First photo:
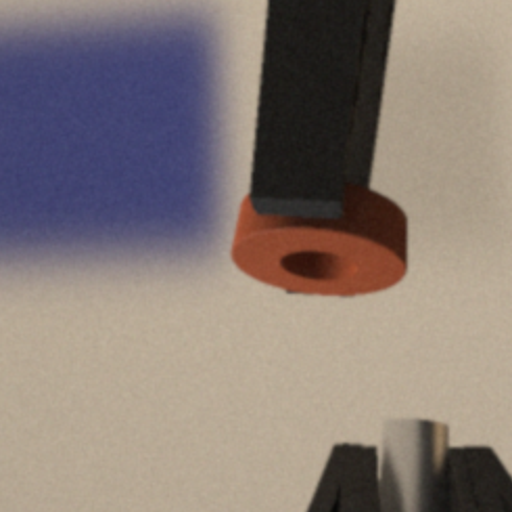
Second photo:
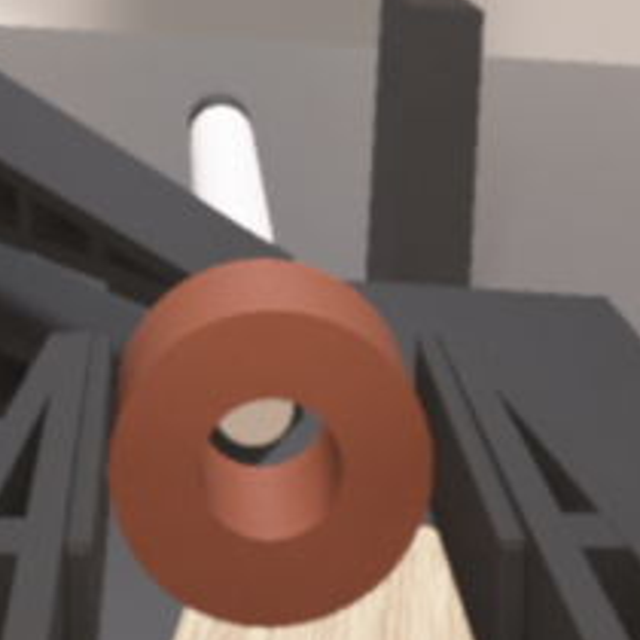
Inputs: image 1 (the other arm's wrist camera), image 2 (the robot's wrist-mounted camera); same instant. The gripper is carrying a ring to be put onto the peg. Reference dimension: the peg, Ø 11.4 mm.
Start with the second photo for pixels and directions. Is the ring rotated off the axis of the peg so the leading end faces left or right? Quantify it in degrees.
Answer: 0°

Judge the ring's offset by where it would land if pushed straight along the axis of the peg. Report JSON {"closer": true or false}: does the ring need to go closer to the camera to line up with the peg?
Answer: {"closer": false}

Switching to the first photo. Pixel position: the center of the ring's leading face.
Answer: (318, 266)

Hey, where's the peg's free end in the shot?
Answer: (415, 424)

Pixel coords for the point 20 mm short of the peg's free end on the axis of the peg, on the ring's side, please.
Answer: (416, 303)

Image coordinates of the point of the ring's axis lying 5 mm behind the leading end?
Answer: (321, 241)

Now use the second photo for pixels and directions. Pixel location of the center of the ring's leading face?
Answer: (261, 403)

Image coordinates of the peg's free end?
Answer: (253, 407)

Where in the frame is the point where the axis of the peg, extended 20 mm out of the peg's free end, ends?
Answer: (268, 524)

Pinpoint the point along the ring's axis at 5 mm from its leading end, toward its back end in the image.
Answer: (266, 435)

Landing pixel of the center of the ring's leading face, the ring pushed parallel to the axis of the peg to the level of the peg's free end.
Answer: (244, 276)

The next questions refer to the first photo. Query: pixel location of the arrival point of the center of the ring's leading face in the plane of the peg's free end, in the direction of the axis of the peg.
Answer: (301, 415)

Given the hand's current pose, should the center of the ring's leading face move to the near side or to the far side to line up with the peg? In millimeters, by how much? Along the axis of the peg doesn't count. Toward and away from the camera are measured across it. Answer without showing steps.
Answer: 0 mm
